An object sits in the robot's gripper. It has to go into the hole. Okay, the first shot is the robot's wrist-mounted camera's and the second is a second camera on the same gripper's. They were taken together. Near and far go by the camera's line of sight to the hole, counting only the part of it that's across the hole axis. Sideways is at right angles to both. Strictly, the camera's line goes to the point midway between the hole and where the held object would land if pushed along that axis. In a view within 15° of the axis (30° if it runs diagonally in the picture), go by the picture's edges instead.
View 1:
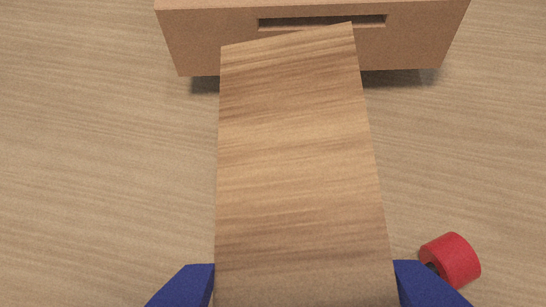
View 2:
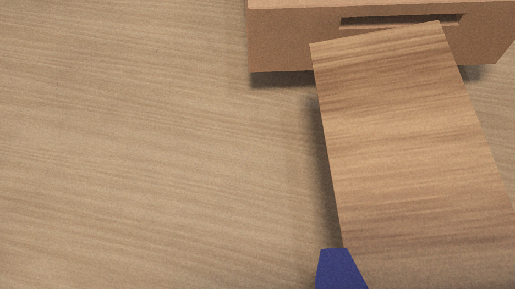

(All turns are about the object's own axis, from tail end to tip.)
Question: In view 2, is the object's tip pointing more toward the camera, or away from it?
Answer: Away
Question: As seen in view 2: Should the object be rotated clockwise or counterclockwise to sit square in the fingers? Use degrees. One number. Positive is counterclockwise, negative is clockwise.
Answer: -11.7
